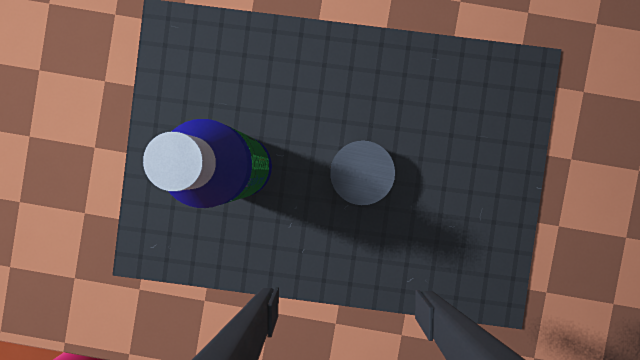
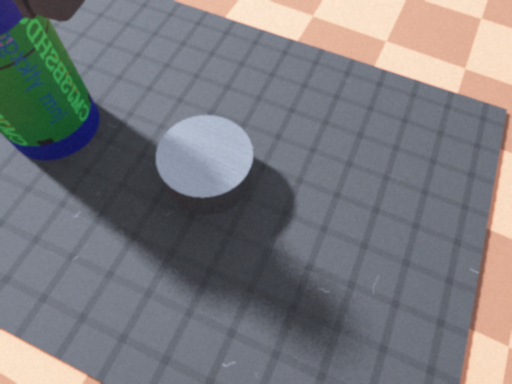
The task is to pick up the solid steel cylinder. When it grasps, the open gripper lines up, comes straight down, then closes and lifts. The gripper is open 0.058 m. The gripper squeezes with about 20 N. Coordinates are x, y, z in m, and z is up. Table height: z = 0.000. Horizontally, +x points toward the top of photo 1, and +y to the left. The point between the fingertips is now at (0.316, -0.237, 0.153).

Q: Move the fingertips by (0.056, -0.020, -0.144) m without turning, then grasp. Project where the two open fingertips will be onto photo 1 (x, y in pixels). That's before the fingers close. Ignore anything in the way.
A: (325, 171) and (395, 172)

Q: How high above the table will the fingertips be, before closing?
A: 0.009 m

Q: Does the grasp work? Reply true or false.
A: true

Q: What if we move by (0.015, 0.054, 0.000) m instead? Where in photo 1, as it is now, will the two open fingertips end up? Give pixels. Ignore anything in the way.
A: (152, 266) and (287, 268)

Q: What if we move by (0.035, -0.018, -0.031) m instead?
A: (321, 212) and (435, 214)

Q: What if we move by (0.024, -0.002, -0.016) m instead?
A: (287, 239) and (410, 241)

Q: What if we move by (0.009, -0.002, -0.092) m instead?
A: (299, 240) and (384, 242)

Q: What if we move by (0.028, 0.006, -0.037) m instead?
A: (276, 222) and (386, 224)

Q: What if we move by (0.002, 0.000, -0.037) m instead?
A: (287, 272) and (397, 274)

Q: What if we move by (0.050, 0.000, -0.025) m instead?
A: (285, 181) and (403, 183)
